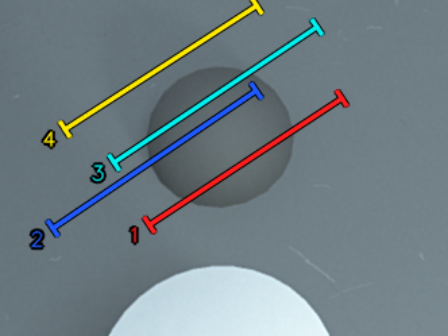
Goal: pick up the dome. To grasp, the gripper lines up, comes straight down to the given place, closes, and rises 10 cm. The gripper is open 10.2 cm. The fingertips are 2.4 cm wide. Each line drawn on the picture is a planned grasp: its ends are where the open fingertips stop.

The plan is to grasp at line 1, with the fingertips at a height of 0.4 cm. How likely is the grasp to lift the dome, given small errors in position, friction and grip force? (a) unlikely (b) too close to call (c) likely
c
